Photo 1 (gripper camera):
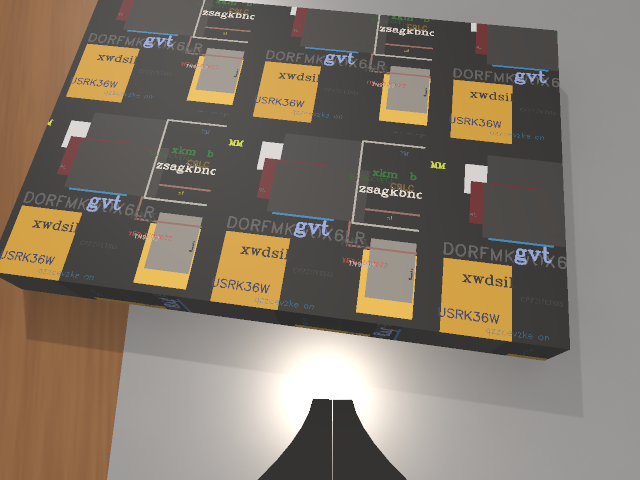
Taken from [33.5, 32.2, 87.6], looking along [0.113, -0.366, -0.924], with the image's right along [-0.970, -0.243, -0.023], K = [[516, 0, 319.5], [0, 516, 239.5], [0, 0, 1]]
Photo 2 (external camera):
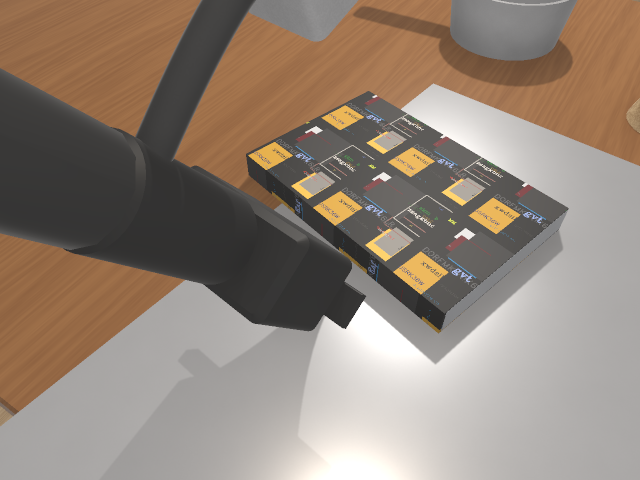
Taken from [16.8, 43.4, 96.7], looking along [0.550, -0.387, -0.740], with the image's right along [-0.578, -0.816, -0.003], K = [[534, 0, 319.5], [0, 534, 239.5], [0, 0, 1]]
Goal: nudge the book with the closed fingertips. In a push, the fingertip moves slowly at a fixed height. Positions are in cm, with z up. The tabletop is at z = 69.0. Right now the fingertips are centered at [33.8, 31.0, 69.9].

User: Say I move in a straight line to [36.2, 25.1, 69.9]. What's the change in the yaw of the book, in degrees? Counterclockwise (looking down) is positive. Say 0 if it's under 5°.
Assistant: 0
